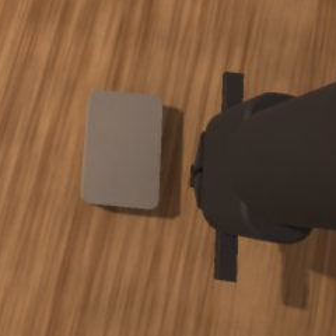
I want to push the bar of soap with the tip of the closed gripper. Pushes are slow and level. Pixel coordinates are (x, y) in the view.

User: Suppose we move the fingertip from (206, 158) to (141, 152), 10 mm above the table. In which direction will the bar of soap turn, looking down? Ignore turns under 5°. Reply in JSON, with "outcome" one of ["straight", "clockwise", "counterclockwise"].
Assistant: {"outcome": "straight"}
